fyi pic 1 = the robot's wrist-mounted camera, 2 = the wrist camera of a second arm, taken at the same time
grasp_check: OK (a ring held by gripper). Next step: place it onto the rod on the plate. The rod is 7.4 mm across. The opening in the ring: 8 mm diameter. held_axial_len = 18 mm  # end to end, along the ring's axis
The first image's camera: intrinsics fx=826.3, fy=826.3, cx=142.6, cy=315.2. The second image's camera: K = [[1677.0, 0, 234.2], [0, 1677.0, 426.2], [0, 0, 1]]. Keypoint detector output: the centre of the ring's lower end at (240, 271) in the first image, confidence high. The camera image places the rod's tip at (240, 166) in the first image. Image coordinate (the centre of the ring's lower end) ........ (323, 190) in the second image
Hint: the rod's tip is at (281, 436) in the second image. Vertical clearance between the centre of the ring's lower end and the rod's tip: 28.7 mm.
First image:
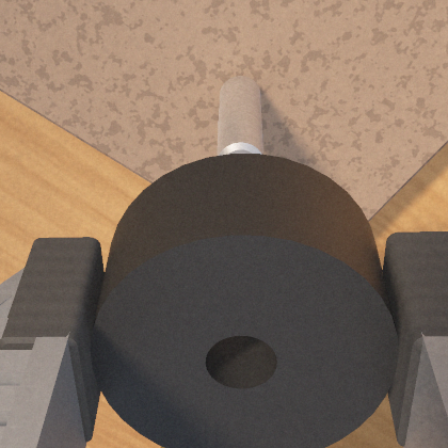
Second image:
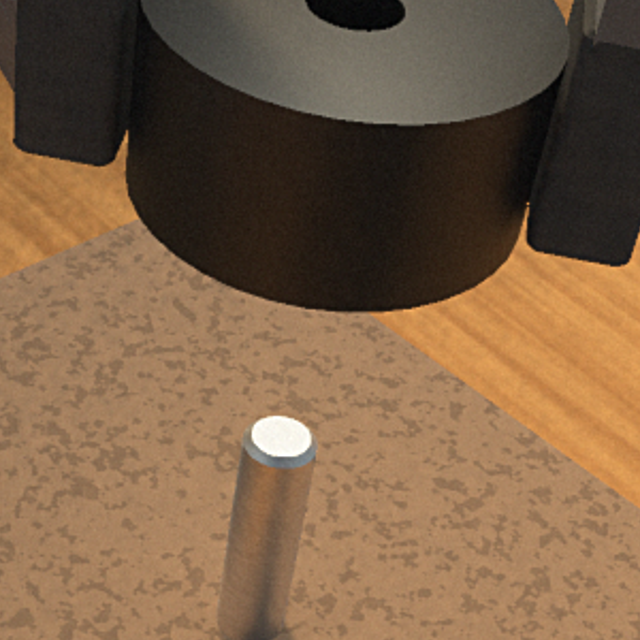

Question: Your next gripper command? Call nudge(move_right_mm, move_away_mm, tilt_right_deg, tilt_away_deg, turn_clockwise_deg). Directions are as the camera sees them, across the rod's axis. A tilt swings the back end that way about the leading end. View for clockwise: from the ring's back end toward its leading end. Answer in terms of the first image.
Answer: nudge(0.0, 0.3, 0, 0, 0)

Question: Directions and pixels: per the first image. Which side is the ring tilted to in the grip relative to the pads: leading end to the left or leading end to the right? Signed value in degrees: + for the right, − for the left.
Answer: 0.0
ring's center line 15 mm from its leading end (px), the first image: (241, 347)
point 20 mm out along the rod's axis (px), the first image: (240, 236)
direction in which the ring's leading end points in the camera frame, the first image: [0.09, -0.62, 0.78]
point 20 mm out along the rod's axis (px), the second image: (309, 272)
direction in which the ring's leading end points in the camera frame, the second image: [-0.11, 0.73, 0.67]
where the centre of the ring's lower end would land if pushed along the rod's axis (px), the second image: (281, 434)
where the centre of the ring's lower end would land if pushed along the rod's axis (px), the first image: (240, 165)
